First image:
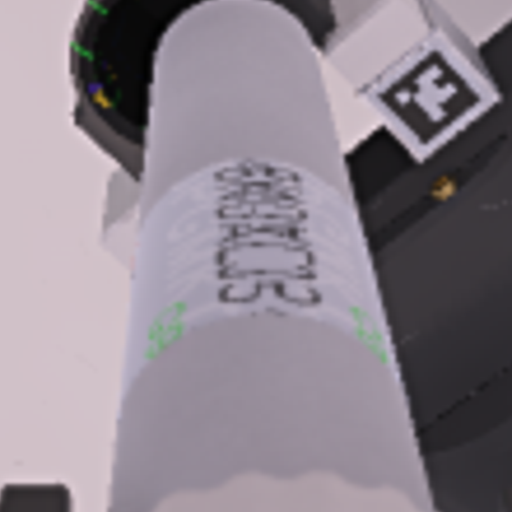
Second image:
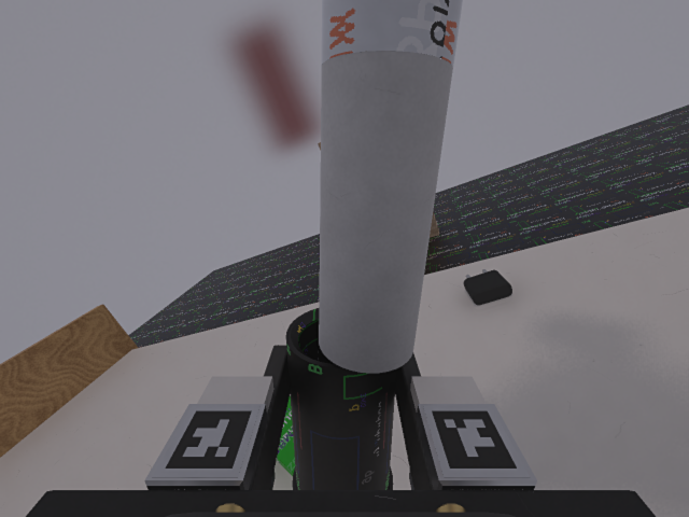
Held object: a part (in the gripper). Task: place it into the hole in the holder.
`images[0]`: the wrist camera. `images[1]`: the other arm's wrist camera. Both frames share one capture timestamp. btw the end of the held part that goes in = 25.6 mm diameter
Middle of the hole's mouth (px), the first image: [175, 64]
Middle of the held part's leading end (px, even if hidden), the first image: [236, 72]
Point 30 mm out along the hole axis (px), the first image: [161, 139]
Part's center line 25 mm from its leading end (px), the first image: [241, 132]
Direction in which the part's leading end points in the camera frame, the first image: [-0.06, -0.38, 0.92]
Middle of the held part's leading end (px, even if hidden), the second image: [365, 343]
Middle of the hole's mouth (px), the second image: [342, 330]
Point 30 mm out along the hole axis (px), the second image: [342, 232]
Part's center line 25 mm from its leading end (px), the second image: [371, 257]
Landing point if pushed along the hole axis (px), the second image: [365, 345]
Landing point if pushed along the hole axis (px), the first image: [236, 70]
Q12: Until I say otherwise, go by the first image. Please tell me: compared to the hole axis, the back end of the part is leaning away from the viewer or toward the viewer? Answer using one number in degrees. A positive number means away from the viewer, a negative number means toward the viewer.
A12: -1
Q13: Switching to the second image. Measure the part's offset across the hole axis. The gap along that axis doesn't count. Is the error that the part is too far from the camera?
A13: No
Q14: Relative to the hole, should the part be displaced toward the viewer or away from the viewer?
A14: Away from the viewer
